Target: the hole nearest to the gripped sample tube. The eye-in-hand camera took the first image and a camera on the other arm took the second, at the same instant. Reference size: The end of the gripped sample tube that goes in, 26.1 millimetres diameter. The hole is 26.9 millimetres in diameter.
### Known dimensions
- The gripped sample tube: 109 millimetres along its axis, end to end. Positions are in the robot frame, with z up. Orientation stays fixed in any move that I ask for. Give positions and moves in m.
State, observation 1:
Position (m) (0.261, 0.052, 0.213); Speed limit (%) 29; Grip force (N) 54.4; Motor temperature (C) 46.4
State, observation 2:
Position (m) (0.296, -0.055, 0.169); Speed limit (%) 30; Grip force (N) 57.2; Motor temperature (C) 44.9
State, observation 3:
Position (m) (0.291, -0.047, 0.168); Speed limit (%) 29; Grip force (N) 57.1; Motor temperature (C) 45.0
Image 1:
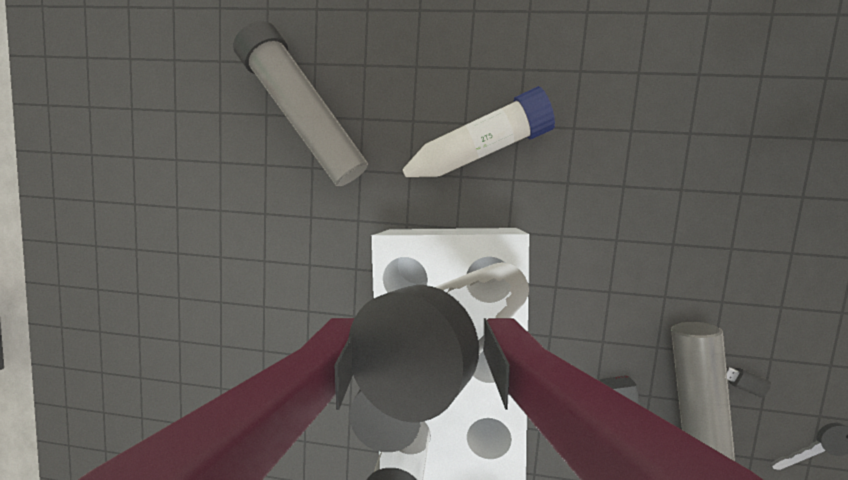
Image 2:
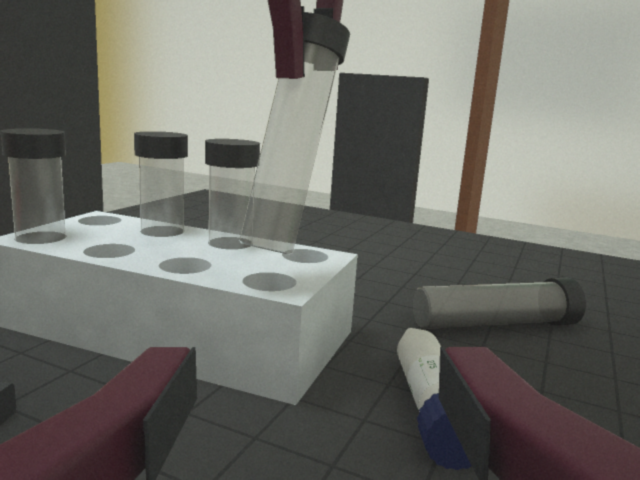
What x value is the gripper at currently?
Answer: 0.291 m
